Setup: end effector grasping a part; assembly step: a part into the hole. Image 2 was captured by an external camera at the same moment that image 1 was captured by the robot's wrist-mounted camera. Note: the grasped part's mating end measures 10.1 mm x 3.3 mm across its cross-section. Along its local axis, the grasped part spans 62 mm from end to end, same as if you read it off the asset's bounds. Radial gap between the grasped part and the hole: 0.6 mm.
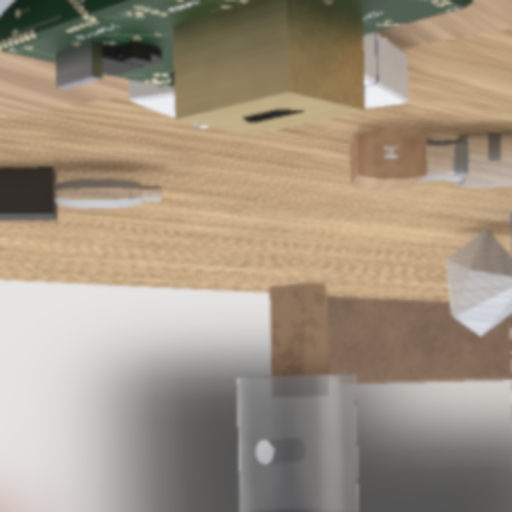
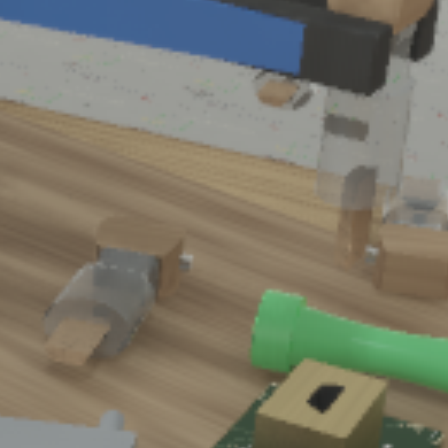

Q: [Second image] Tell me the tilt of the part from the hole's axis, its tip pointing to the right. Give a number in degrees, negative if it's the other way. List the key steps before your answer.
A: Tip at (348, 259)
30 mm back along its center line: (369, 98)
If it were straight, that would be at (370, 98)
The difference has a component of 0.5 px to the left
At about 5.88 px/mm, that's 0.5 / 5.88 = 0.1 mm
Its tail end leans asin(0.1 / 30) = 0° that way
Answer: 0
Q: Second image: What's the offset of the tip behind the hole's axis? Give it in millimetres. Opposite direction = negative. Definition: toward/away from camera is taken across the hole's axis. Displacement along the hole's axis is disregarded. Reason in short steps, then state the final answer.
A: The second image: tip at (348, 259), hole at (324, 396)
The first image: tip at (293, 285), hole at (269, 115)
Let g be the gap along the axis, d the offset away from the second image's camera, and s the offset to the right in the second image
s ≈ 1.0 mm
In the second image it looks 24.3 mm out along the axis: 0.88 g + 0.48 d = 24.3
In the first image it looks 24.3 mm out along the axis: 0.98 g - 0.19 d + 0.11 s = 24.3
Solving: g = 25.5 mm, d = 4.0 mm
Answer: 4.0
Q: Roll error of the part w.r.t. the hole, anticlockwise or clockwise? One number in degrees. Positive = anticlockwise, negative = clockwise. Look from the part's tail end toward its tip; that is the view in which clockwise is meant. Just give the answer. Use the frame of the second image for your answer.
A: -2
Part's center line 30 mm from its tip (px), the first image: (298, 491)
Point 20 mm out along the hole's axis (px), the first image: (273, 249)
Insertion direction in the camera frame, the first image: [-0.03, -1.00, 0.03]
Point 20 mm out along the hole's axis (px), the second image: (337, 296)
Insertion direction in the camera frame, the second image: [-0.12, 0.93, 0.34]
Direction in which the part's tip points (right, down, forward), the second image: [-0.12, 0.93, 0.34]
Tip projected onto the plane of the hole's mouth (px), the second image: (331, 386)
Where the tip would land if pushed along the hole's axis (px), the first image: (288, 110)
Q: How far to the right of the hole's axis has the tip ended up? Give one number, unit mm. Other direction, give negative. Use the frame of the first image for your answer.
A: 2.8
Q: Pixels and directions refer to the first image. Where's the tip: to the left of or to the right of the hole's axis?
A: Right
